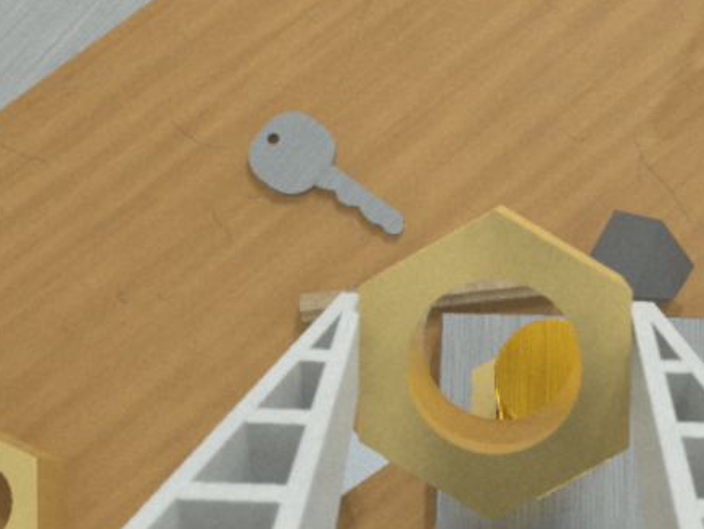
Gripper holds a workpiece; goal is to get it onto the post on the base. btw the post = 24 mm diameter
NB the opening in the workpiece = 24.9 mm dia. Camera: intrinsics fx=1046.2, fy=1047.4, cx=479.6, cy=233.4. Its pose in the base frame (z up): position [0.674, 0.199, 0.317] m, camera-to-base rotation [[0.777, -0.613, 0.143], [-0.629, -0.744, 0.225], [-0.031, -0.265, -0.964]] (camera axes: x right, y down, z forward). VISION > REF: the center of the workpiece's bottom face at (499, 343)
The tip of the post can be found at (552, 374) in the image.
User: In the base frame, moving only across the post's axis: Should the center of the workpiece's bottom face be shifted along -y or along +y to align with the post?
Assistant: -y
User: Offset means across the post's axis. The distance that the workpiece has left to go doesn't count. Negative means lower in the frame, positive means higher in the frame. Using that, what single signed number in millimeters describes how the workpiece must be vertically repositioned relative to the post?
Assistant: +1 mm
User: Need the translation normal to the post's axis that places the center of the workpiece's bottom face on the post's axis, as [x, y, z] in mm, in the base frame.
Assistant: [8.1, -5.8, 0.0]
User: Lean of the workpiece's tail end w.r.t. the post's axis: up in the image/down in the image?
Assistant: down
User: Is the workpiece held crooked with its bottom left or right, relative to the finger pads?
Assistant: right
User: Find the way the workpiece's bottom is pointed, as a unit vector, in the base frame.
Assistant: [0.23, 0.23, -0.95]
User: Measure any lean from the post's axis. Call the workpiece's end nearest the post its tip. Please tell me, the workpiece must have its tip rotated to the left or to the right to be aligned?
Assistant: To the left.
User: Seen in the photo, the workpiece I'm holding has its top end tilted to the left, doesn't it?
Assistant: Yes
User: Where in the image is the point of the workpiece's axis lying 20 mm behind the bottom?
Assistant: (493, 366)
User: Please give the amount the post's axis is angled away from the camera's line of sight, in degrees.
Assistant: 8°
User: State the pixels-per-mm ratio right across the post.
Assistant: 5.0
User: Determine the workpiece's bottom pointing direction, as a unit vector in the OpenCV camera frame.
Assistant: [0.06, -0.06, 1.00]
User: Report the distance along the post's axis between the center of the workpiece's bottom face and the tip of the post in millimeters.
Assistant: Can't tell exactly from nearly end-on: about 39 to 61 mm. A side view would settle it.
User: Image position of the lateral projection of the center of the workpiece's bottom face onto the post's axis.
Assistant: (561, 339)
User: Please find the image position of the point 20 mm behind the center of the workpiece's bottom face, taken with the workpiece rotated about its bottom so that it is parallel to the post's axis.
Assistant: (498, 319)
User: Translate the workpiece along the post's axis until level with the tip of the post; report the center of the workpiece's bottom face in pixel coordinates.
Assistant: (502, 378)
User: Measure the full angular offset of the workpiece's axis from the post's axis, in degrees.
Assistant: 19°
